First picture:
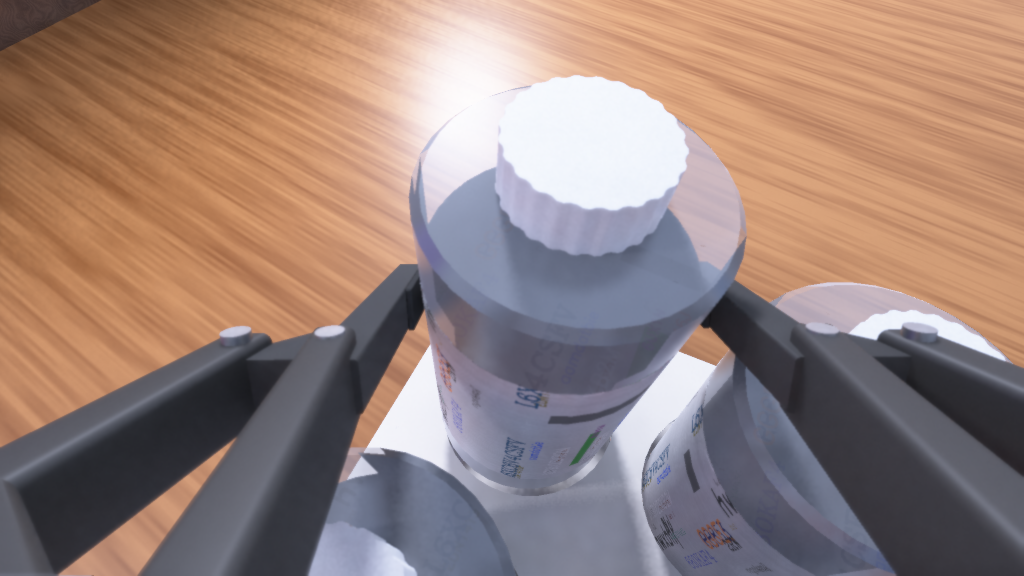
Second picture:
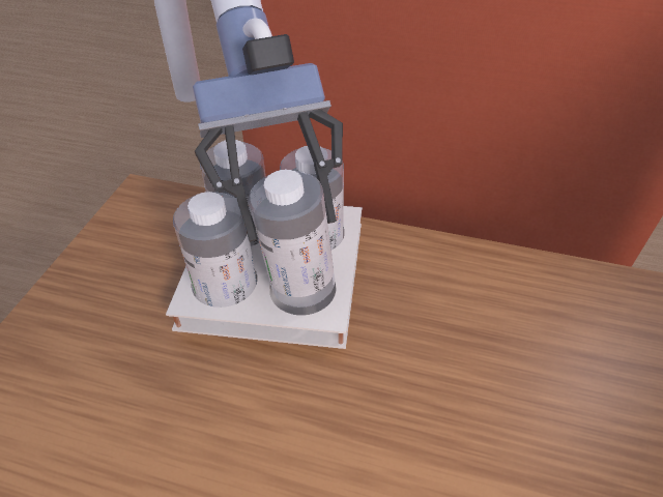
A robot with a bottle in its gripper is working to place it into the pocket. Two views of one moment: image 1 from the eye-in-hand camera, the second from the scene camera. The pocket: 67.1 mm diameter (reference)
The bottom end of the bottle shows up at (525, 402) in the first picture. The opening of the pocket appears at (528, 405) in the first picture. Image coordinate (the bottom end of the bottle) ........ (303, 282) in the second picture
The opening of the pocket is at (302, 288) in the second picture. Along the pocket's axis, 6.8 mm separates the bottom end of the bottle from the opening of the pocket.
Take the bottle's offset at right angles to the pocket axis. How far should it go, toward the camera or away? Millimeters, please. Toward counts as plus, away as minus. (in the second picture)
+1 mm
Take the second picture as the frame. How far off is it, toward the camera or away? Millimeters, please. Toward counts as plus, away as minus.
-1 mm
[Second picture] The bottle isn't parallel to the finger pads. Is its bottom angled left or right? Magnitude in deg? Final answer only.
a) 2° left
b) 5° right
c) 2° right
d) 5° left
b
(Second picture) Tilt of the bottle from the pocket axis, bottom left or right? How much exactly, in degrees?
right, 5°
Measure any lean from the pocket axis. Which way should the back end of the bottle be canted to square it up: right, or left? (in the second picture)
It should be canted right.
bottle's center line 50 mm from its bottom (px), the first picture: (539, 345)
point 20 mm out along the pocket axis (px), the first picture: (529, 386)
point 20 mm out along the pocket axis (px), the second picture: (301, 275)
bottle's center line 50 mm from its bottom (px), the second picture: (296, 248)
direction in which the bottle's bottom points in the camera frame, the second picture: [0.09, 0.68, 0.73]
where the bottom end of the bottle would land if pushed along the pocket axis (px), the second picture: (303, 287)
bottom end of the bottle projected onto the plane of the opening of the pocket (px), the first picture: (525, 408)
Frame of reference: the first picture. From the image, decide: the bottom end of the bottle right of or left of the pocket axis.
left
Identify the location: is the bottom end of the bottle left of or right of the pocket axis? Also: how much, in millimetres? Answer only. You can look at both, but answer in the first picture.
left, 1 mm
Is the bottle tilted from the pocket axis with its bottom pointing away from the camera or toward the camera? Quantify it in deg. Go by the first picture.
away, 1°
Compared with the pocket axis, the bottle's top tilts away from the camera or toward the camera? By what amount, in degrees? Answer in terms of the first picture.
toward, 1°
